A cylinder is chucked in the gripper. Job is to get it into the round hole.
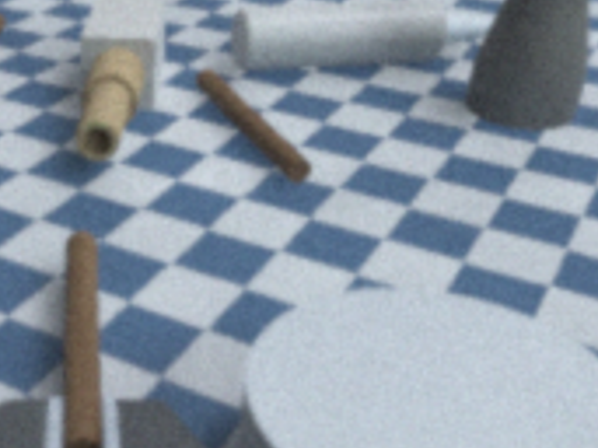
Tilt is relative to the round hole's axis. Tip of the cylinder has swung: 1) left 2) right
1
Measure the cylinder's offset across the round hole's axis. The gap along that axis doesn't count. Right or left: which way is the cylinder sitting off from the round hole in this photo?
right
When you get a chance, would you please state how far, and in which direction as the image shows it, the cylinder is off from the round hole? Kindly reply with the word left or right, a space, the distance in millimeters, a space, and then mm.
right 3 mm
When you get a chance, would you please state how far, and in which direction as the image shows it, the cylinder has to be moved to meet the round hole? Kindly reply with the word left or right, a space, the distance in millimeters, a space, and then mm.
left 3 mm
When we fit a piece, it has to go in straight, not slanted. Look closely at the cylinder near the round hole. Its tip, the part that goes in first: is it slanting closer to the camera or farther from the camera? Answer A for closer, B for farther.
B
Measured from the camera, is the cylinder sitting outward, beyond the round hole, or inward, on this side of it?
Outward
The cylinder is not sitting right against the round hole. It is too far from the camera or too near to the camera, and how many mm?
Too far from the camera, by 2 mm.
